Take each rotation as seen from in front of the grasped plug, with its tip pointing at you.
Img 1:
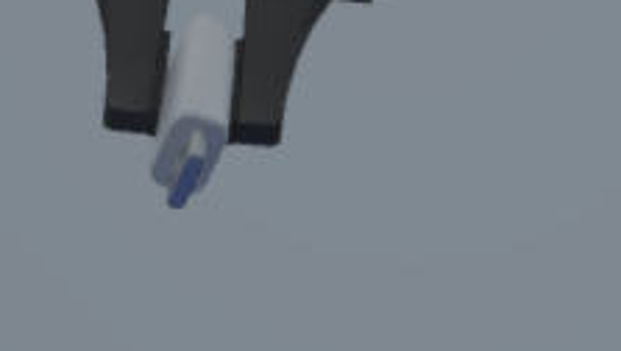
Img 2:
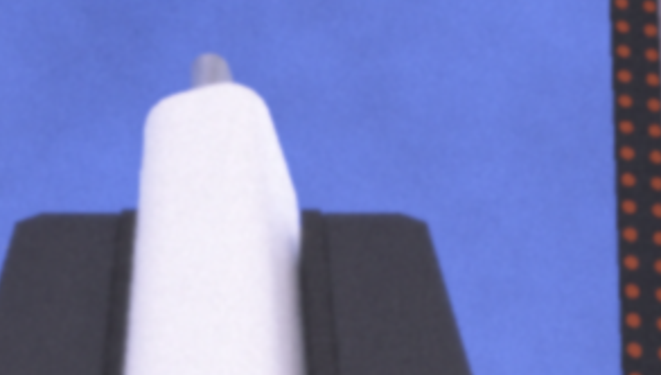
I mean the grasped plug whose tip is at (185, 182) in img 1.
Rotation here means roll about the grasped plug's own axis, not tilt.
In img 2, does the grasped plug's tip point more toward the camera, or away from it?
away
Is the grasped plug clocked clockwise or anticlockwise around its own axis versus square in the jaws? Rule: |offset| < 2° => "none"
clockwise
